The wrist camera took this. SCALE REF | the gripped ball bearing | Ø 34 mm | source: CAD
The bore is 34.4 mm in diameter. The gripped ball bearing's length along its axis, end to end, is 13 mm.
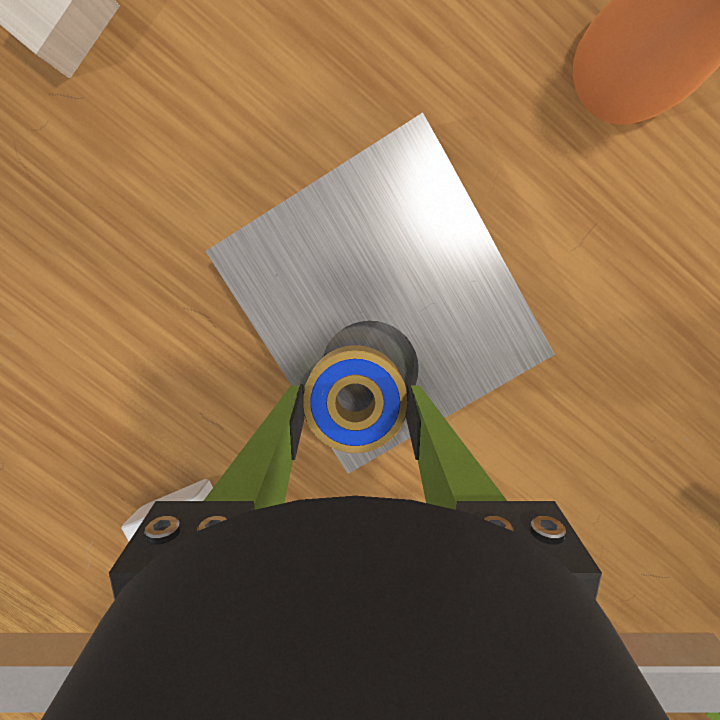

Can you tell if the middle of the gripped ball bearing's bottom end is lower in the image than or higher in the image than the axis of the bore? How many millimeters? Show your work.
Leading end at (355, 393), bore at (369, 369)
Gap along the axis ≈ 2.6 mm
Pushed straight in, it lands at (355, 391)
Its miss has a component of 22.4 px toward the bottom of the picture
Scale that way ≈ 2.78 px/mm
Offset = 22.4 / 2.78 = 8.1 mm
=> 8.1 mm lower
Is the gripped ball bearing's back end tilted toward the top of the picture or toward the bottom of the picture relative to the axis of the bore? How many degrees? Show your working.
Leading end at (355, 393)
10 mm back along its center line: (355, 400)
If it were straight, that would be at (355, 400)
The difference has a component of 0.2 px toward the bottom of the picture
At about 2.98 px/mm, that's 0.2 / 2.98 = 0.1 mm
Its back end leans asin(0.1 / 10) = 1° that way, so its leading end points toward the top of the picture
=> 1° down
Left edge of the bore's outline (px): (320, 369)
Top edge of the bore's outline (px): (369, 320)
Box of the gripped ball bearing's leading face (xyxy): [306, 345, 403, 440]
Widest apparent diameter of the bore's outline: 98 px
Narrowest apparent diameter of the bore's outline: 95 px
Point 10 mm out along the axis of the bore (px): (370, 374)
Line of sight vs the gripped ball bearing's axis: 14°
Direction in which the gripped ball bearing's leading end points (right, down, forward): [0.00, -0.16, 0.99]
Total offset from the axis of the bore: 9.5 mm
